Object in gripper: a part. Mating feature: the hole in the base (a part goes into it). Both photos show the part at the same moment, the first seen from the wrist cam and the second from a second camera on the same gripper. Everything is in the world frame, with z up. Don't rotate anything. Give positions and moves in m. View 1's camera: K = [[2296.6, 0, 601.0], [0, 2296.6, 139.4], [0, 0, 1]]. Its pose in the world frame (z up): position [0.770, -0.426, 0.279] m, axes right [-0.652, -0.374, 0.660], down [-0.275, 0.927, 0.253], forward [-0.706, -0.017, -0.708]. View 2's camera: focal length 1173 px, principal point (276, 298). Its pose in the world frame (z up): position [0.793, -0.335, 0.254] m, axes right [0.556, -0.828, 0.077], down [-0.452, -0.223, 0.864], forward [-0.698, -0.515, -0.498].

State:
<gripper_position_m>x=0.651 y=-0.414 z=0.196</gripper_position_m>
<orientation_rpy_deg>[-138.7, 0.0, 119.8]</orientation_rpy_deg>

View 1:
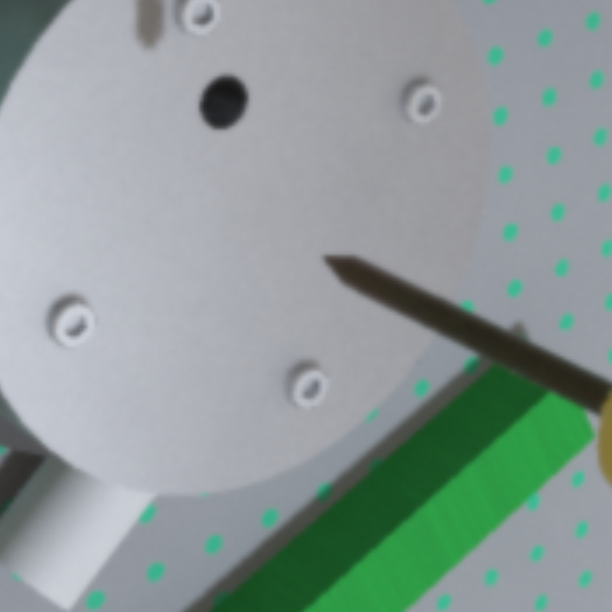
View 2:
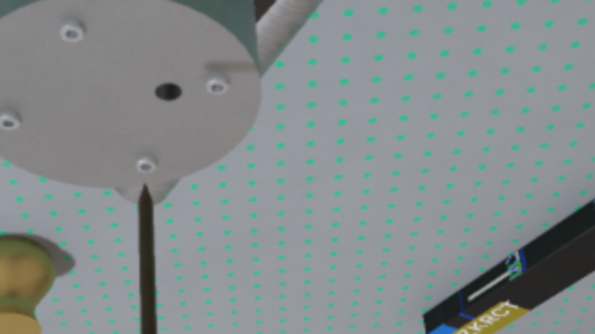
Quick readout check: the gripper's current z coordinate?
0.196 m

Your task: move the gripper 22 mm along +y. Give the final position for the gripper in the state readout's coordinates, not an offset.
x=0.651 y=-0.392 z=0.196

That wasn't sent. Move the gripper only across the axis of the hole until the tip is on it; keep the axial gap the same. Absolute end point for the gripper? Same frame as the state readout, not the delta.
x=0.647 y=-0.422 z=0.196
